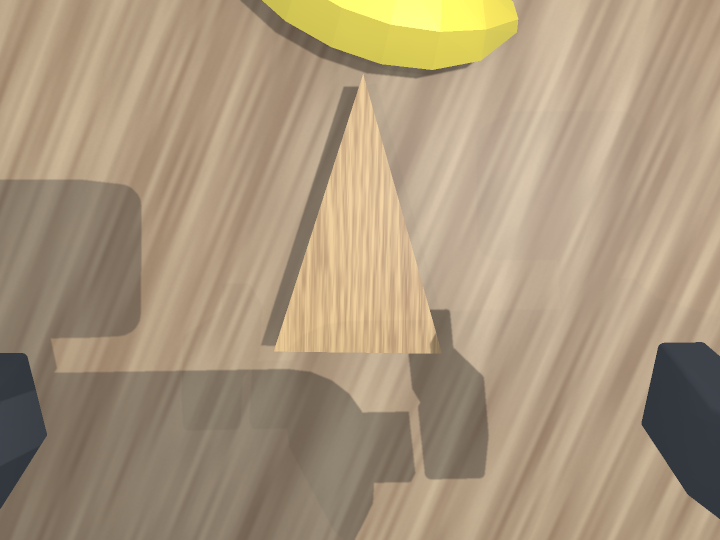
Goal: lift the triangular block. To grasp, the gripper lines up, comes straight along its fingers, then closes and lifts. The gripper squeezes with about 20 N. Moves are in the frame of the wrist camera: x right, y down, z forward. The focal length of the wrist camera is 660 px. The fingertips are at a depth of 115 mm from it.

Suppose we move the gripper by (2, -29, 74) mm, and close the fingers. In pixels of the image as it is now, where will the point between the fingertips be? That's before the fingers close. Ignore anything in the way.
(357, 244)

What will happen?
The fingers miss it, and close on air.

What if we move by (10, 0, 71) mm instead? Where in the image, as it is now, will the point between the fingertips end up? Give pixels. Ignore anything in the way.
(385, 345)

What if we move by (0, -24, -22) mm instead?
(343, 249)

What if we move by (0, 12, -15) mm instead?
(344, 491)

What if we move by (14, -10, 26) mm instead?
(416, 322)

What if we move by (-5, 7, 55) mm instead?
(329, 377)

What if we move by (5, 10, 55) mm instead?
(371, 391)
